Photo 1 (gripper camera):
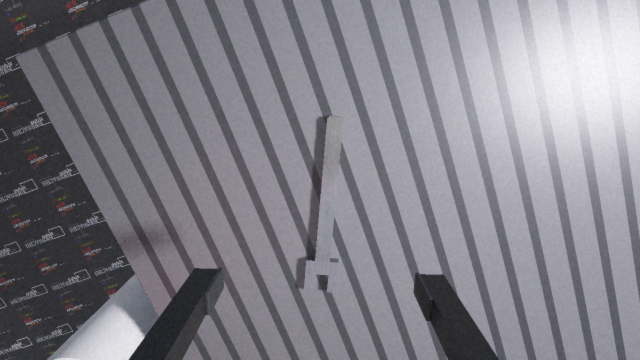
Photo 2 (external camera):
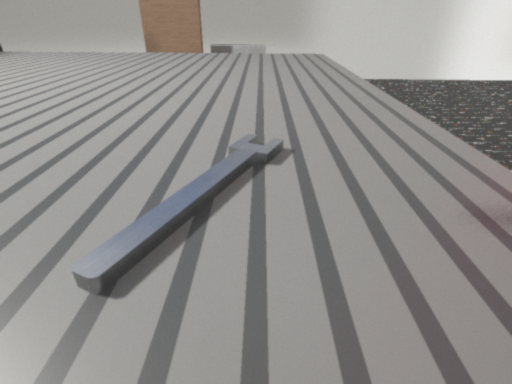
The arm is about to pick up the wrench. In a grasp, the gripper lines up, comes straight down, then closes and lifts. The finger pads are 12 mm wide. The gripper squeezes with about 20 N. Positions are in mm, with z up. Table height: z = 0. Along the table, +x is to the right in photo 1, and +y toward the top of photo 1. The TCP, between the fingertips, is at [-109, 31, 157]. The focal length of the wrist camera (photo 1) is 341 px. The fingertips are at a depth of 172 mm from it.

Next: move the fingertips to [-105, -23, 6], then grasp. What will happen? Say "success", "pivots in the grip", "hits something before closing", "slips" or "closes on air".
success
